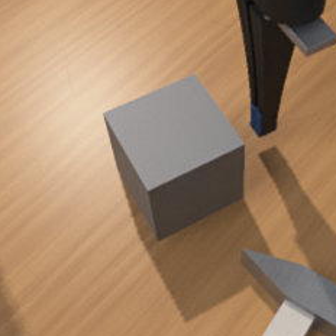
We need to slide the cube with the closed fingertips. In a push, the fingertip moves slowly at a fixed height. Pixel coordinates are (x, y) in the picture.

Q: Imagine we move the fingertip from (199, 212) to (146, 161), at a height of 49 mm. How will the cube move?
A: It slides, and turns clockwise by about 25° (seen from above).
